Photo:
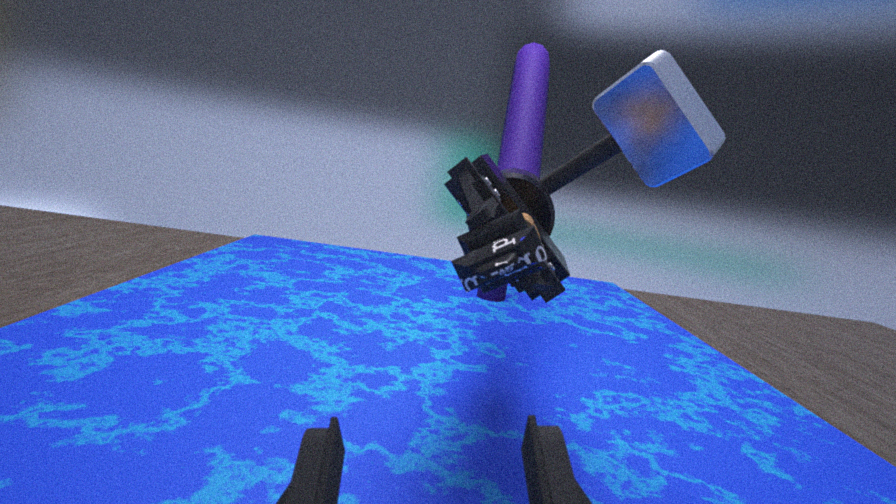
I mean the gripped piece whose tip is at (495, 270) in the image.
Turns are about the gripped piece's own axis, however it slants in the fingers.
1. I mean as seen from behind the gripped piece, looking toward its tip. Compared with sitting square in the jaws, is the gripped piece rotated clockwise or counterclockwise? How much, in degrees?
12° counterclockwise
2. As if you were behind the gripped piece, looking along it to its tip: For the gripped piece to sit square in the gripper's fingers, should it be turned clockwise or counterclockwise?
clockwise
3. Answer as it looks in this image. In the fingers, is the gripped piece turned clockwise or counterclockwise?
clockwise
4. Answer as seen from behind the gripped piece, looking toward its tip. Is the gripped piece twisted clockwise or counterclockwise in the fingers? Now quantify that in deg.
12° counterclockwise
